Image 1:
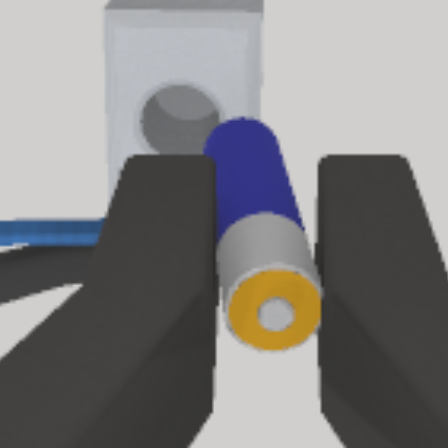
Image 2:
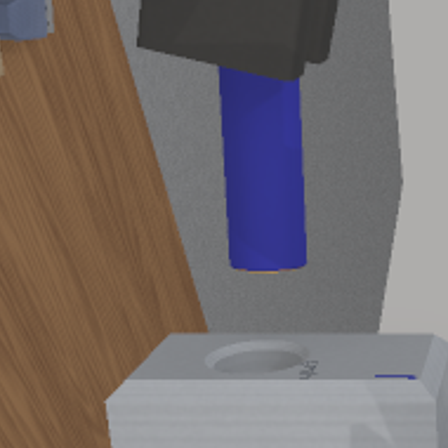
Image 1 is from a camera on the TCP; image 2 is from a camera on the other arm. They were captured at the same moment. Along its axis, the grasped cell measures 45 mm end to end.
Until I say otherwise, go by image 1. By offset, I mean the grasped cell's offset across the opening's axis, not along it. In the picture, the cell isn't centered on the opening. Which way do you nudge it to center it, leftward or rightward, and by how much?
Leftward, 9.3 mm
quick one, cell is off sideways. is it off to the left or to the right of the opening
to the right
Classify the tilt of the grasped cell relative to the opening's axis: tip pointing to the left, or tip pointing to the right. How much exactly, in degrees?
5.9° left
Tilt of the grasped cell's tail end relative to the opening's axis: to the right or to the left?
right
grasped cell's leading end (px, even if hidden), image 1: (241, 151)
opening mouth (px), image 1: (179, 125)
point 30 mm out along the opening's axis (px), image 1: (160, 207)
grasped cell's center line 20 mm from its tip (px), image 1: (254, 212)
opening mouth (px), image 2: (257, 356)
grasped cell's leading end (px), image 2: (268, 266)
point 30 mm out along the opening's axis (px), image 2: (237, 131)
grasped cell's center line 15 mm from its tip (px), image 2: (263, 157)
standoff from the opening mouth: 9.9 mm
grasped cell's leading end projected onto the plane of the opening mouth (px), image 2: (274, 334)
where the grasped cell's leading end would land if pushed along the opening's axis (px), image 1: (243, 127)
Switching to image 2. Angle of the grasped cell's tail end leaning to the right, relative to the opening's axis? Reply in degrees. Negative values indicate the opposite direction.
+2.0
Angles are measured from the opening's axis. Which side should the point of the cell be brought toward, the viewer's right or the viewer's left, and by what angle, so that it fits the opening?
The viewer's right, 2.0°
